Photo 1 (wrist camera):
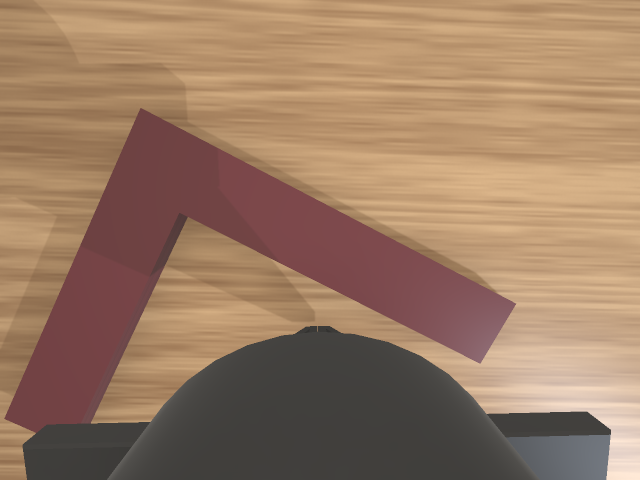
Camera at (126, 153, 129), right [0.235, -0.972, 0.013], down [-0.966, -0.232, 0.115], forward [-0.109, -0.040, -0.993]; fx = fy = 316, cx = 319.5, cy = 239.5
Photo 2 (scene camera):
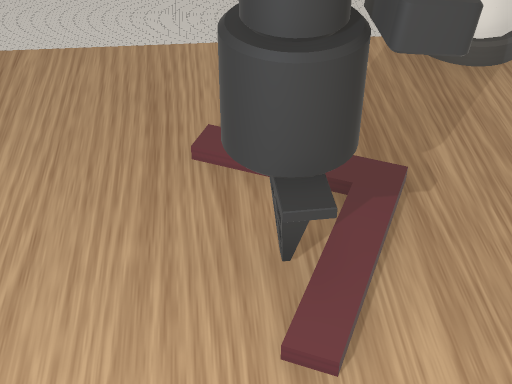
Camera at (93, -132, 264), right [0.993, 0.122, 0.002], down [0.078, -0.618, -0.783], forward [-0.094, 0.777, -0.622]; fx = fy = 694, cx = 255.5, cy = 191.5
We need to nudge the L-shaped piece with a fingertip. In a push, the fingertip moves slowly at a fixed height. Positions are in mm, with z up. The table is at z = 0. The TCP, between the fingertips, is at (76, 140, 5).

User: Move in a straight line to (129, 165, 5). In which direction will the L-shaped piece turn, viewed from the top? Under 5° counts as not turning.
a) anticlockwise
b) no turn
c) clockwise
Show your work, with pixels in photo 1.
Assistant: The push goes from (317, 331) to (287, 189).
In photo 1, it goes mostly up.
The center of mass is at (229, 270).
The push's line passes right of the center of mass.
Pushing up, right of the center of mass, turns it counterclockwise.
Answer: a
